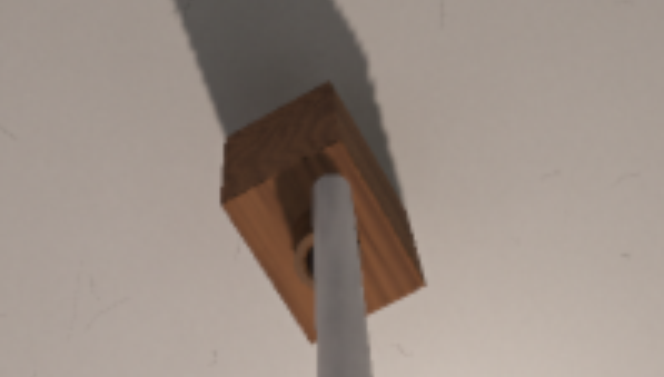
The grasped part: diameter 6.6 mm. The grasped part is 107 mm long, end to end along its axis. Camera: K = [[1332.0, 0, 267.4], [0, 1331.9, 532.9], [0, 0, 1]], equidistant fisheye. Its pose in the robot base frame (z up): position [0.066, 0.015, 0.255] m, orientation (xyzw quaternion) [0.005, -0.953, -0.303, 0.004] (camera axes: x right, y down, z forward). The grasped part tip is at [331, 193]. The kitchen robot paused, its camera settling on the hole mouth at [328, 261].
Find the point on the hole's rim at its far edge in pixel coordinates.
[330, 281]
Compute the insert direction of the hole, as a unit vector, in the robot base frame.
[0.00, 0.00, -1.00]
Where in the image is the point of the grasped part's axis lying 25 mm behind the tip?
[335, 248]
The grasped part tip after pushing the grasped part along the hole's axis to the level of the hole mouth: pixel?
[331, 192]
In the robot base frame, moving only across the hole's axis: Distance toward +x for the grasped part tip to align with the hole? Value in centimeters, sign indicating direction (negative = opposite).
0.0
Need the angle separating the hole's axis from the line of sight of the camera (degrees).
24
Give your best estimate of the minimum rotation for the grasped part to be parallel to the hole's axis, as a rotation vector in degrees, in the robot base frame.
[-2, -1, 0]
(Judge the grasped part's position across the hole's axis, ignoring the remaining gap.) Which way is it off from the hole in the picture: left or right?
Right
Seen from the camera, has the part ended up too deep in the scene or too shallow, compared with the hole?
Too shallow
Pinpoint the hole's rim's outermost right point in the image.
[350, 258]
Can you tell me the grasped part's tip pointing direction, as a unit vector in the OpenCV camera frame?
[0.02, -0.55, 0.83]
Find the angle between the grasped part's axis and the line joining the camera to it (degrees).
19
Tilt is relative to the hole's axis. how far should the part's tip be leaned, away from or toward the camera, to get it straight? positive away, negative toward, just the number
-2°
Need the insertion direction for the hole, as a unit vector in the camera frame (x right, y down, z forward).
[-0.01, -0.58, 0.82]
